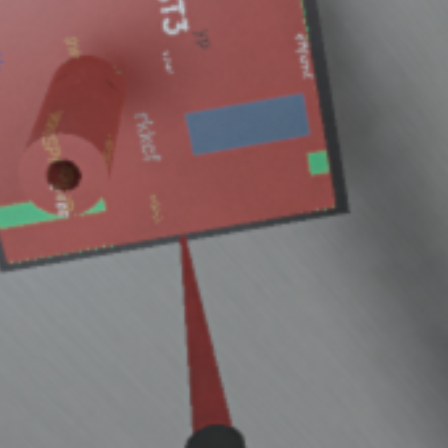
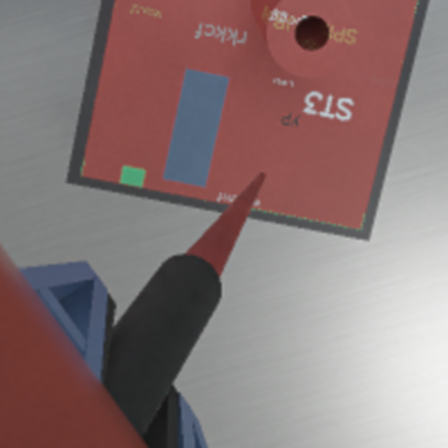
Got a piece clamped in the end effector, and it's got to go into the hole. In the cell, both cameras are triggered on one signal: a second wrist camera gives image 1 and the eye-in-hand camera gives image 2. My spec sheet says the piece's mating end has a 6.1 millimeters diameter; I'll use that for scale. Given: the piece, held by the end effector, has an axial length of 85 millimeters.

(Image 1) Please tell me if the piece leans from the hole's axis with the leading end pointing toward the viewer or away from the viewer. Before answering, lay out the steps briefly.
Leading end at x=182, y=237
30 mm back along its center line: x=202, y=362
If it were straight, that would be at x=178, y=324
The difference has a component of 37.3 px away from the viewer
At about 5.8 px/mm, that's 37.3 / 5.8 = 6.4 mm
Its rear end leans asin(6.4 / 30) = 12° that way, so its leading end points toward the viewer
Answer: toward
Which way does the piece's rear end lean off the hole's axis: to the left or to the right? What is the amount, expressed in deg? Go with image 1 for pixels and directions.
right, 9 deg
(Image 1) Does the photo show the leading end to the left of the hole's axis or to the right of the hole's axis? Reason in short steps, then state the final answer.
Leading end at x=182, y=237, hole at x=63, y=175
Gap along the axis ≈ 23.0 mm
Pushed straight in, it lands at x=185, y=185
Its miss has a component of 121.9 px to the right
Scale that way ≈ 5.38 px/mm
Offset = 121.9 / 5.38 = 22.7 mm
Answer: right
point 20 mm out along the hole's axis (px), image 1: x=50, y=220
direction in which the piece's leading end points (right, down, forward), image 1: [-0.15, -0.61, 0.78]
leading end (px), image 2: x=262, y=175
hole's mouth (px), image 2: x=312, y=33
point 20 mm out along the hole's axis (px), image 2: x=326, y=51
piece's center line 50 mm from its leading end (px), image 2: x=180, y=298
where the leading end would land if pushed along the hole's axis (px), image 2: x=253, y=140
